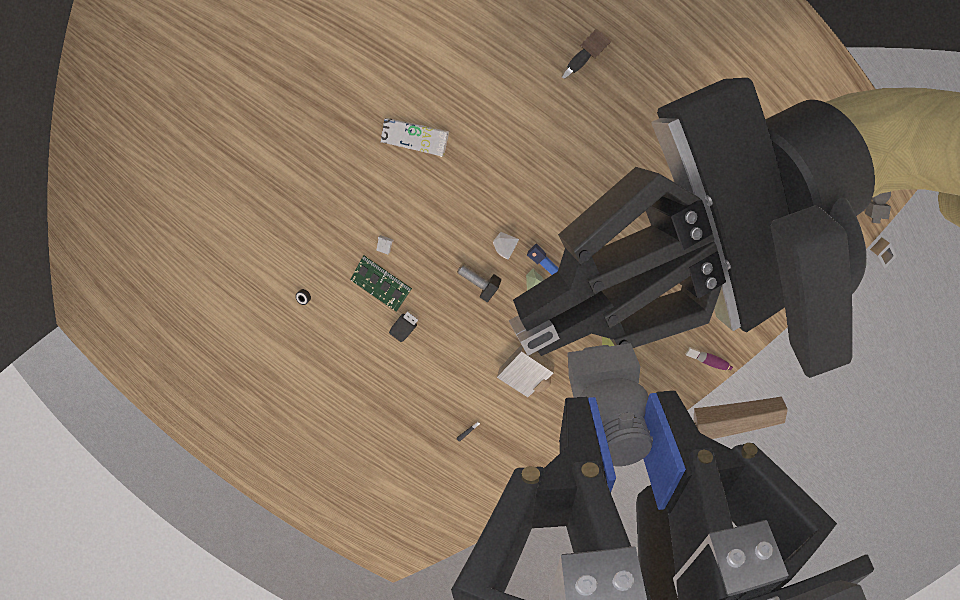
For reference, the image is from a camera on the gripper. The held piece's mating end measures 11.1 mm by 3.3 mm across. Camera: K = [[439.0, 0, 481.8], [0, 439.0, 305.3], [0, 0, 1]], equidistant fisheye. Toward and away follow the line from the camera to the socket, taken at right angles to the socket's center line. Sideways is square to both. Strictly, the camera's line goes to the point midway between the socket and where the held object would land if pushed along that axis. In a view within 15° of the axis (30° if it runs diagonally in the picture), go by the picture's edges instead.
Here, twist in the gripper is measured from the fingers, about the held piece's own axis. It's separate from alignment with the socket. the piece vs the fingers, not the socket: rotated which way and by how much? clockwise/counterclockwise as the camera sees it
counterclockwise, 7°

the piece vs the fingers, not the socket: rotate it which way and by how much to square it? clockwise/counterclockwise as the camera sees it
clockwise, 7°

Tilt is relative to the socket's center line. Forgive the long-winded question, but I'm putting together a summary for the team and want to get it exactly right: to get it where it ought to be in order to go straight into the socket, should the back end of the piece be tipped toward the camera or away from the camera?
Toward

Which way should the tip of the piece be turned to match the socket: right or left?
Left

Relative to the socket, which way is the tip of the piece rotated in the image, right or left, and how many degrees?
Right, 15 degrees

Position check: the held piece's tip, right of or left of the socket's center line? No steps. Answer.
right

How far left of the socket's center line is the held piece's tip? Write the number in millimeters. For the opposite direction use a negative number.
-15.5

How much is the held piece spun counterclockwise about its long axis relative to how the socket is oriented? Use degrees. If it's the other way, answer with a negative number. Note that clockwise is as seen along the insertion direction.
-17

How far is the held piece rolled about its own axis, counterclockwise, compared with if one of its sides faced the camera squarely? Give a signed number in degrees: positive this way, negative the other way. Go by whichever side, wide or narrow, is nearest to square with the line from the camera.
-14
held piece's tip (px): [595, 349]
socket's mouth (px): [540, 340]
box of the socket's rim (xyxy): [527, 331, 552, 349]
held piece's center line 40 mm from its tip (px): [620, 429]
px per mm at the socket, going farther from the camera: 2.0
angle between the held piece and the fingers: 0 degrees
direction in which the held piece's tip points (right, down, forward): [0.00, -0.56, 0.83]
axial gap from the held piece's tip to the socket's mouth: 23.7 mm
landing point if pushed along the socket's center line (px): [574, 324]
